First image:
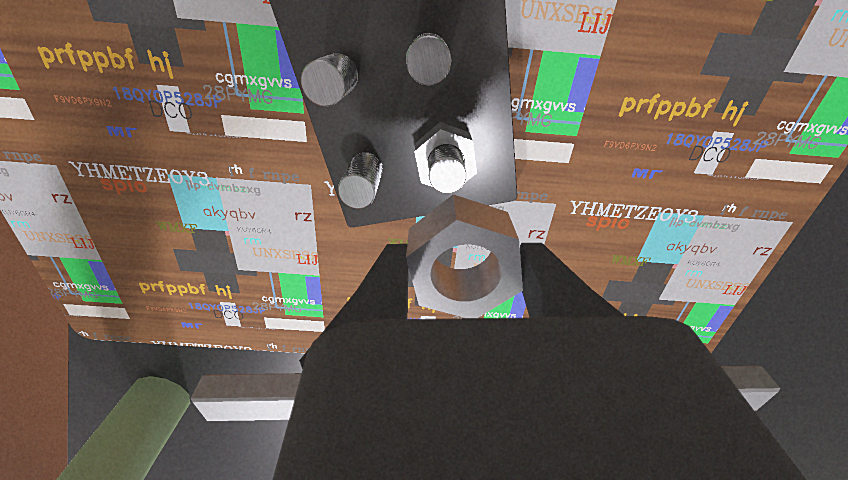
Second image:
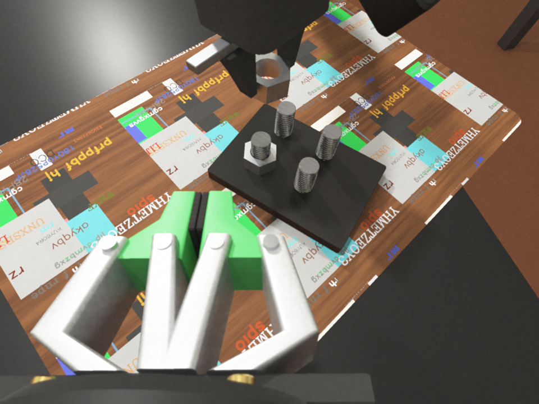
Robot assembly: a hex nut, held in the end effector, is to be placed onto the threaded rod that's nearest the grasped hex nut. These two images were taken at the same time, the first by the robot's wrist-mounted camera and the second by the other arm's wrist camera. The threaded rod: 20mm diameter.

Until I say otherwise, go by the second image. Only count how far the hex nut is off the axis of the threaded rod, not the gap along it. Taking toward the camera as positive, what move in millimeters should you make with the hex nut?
-3.4 mm
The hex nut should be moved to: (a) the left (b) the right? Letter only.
a
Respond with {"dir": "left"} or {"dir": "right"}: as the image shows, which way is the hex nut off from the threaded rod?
{"dir": "right"}
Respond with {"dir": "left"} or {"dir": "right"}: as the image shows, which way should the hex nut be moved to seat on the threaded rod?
{"dir": "left"}
